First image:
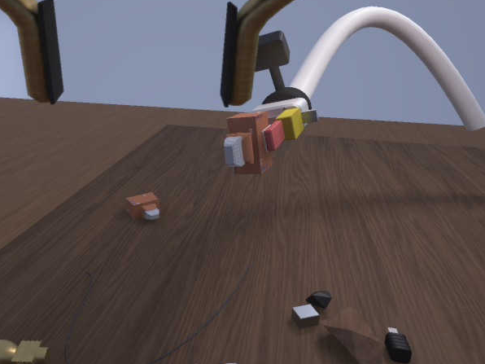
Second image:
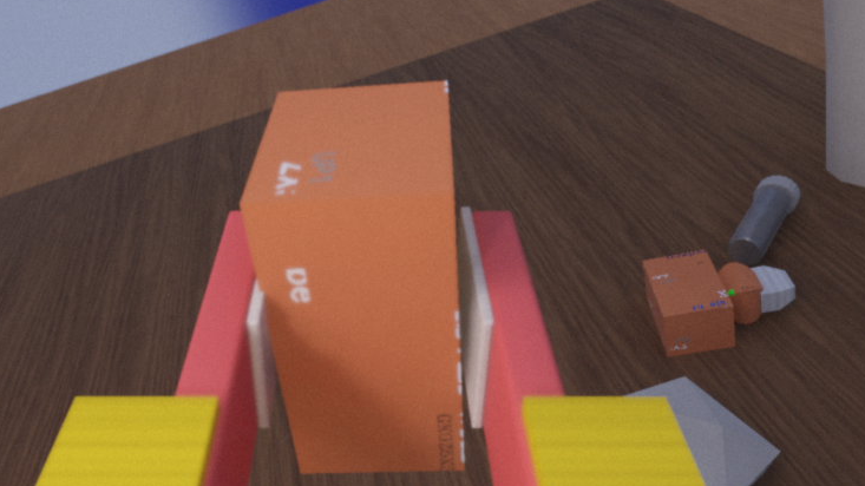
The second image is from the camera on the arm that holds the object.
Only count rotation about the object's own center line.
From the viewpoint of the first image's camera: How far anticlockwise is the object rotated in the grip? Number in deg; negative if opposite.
-5
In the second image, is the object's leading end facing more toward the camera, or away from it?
Away
